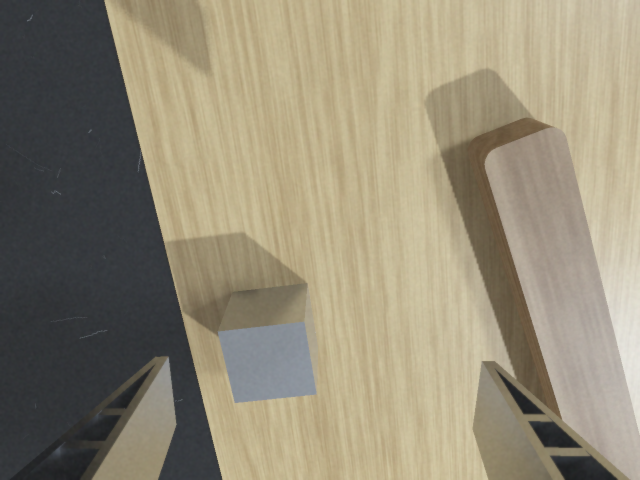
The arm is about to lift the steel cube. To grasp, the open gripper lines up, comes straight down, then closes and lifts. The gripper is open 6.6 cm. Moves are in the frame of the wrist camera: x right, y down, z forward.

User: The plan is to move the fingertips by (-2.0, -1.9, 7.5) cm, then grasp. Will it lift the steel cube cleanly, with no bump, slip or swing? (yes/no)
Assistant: no

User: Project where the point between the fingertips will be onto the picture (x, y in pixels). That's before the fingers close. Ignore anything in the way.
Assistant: (267, 279)
